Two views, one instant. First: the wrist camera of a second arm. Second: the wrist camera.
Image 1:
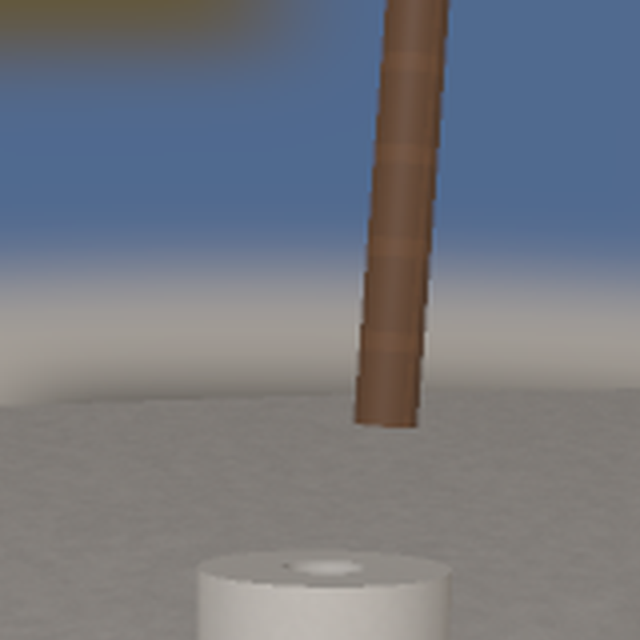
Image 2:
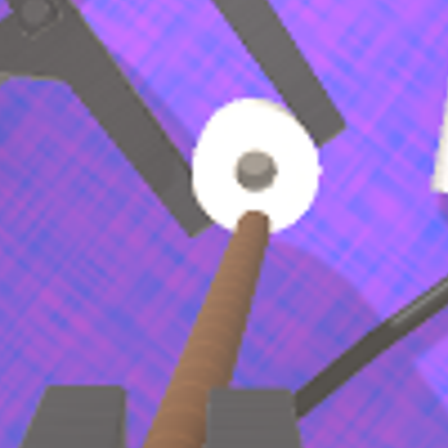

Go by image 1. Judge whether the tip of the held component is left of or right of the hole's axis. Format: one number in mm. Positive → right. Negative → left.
4.6

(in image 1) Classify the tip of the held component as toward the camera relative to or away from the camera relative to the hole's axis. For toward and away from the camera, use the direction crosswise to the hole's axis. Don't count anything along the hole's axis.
away

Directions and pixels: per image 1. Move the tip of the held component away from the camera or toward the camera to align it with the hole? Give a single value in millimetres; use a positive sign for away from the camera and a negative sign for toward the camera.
-5.6

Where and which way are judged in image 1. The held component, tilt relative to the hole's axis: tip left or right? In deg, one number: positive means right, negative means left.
-3

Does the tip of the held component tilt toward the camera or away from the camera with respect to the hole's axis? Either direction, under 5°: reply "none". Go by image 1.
none
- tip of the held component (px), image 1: (385, 425)
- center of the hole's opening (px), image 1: (324, 567)
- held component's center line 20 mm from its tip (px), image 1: (404, 177)
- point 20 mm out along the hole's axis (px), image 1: (328, 306)
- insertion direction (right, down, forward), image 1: [-0.02, 0.99, 0.12]
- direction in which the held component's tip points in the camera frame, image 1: [-0.08, 0.99, 0.13]
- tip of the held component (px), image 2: (254, 227)
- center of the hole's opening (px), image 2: (255, 171)
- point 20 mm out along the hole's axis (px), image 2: (256, 184)
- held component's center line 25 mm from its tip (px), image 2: (244, 255)
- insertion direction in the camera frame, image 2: [0.02, -0.07, 1.00]
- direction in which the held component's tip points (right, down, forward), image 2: [0.07, -0.09, 0.99]
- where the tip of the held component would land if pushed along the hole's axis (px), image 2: (253, 218)
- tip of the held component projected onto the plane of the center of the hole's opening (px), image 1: (382, 558)

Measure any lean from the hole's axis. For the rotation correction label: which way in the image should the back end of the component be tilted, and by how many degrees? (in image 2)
Right, 3°
